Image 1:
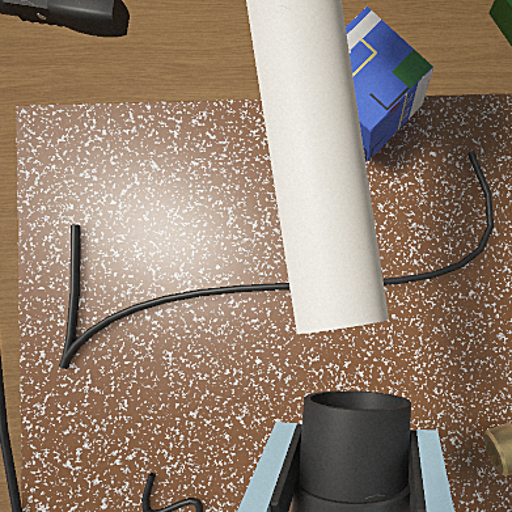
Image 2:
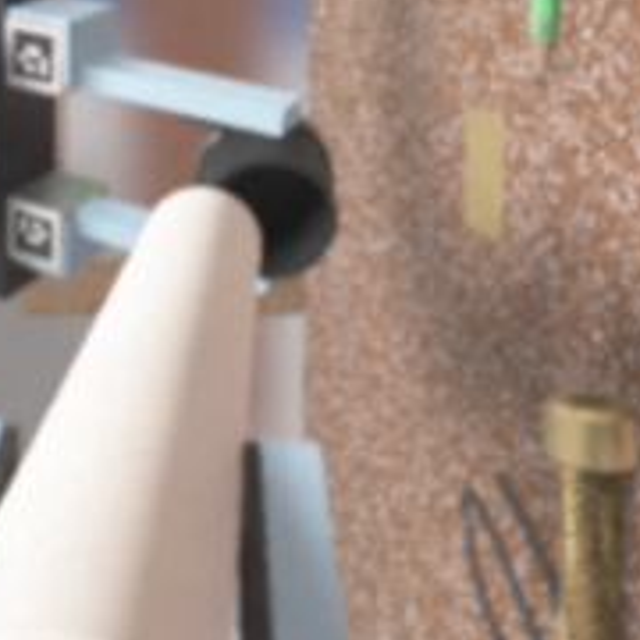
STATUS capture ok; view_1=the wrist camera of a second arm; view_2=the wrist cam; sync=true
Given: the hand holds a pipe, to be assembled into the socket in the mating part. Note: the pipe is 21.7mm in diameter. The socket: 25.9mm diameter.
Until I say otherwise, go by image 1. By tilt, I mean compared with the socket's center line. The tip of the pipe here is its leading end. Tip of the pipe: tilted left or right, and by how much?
Right by 12°

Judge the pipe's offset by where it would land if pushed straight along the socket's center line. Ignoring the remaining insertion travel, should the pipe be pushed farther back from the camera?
Yes.

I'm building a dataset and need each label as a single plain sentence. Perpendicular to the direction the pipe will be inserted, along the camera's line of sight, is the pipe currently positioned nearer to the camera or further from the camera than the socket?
It is positioned nearer to the camera.

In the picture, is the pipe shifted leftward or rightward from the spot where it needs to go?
It's shifted leftward.

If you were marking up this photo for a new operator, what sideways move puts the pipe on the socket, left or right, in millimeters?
Right, 5 mm

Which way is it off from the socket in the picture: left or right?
Left

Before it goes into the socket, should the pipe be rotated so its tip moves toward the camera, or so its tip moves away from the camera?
It should be rotated so its tip moves toward the camera.
